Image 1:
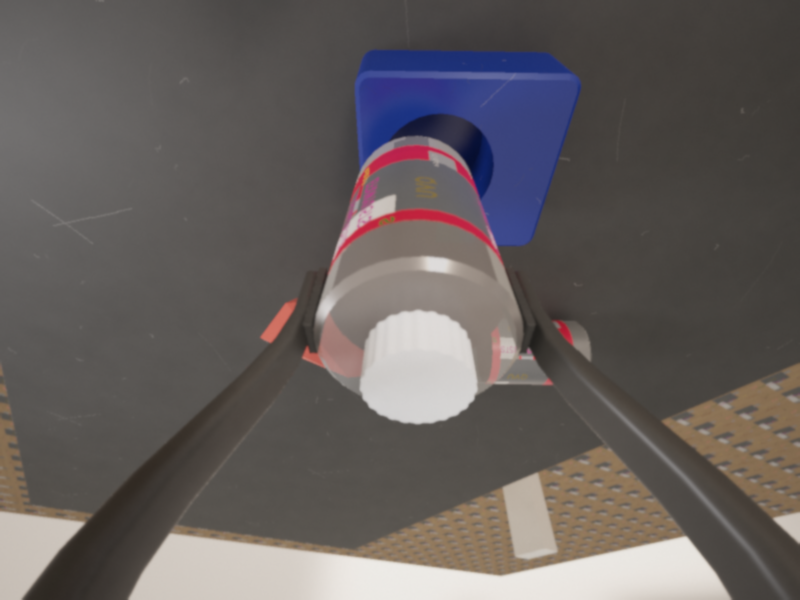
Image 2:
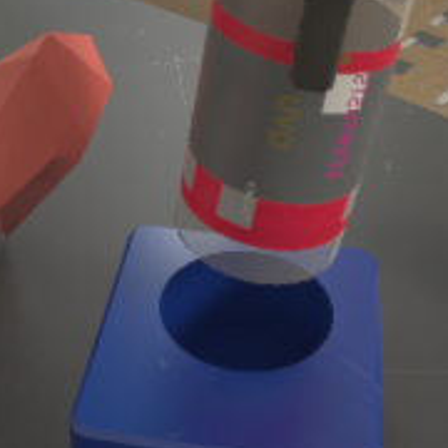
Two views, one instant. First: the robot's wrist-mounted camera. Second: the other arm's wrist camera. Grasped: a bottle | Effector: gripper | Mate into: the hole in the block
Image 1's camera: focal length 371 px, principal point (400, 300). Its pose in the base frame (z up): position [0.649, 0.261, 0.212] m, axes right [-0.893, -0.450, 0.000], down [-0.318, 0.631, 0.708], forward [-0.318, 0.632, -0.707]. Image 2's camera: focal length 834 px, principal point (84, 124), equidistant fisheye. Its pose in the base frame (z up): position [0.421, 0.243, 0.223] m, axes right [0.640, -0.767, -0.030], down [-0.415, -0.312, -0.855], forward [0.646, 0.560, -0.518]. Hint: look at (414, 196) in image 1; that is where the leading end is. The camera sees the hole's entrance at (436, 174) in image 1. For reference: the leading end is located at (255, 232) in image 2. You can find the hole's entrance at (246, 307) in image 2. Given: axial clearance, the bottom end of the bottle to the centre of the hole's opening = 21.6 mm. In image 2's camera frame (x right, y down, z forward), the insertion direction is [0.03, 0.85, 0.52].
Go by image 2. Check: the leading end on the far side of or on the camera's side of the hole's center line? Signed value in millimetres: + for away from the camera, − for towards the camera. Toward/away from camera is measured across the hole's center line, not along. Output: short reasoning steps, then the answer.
Image 2: leading end at (255, 232), hole at (246, 307)
Image 1: leading end at (414, 196), hole at (436, 174)
Let g be the gap along the axis, d the offset away from image 2's camera, and s the offset to the right in image 2
s ≈ 0.0 mm
In image 2 it looks 23.5 mm out along the axis: 0.73 g + 0.69 d = 23.5
In image 1 it looks -11.0 mm across the axis (right is positive): -0.98 d + 0.21 s = -11.0
Solving: g = 21.6 mm, d = 11.2 mm
Answer: 11.2
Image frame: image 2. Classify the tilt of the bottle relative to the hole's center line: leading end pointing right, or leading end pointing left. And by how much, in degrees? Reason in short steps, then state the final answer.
Leading end at (255, 232)
30 mm back along its center line: (276, 152)
If it were straight, that would be at (264, 151)
The difference has a component of 11.6 px right
At about 3.41 px/mm, that's 11.6 / 3.41 = 3.4 mm
Its tail end leans asin(3.4 / 30) = 7° that way, so its leading end points left
Answer: Left, 7°
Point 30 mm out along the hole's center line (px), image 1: (440, 206)
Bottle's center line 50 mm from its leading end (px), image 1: (415, 254)
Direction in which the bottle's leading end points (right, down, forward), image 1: [0.02, -0.62, 0.78]
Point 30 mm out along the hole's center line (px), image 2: (255, 233)
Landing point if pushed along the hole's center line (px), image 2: (249, 283)
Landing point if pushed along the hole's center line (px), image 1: (413, 173)
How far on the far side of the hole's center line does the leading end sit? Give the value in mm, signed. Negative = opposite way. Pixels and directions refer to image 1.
-1.7
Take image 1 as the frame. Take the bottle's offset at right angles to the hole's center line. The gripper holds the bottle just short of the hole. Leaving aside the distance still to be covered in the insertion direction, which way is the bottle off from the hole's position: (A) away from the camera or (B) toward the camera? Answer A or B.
B
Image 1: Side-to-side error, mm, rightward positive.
-11.1 mm
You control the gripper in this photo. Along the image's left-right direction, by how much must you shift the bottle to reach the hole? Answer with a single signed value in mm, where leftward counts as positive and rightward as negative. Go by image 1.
-11.1 mm
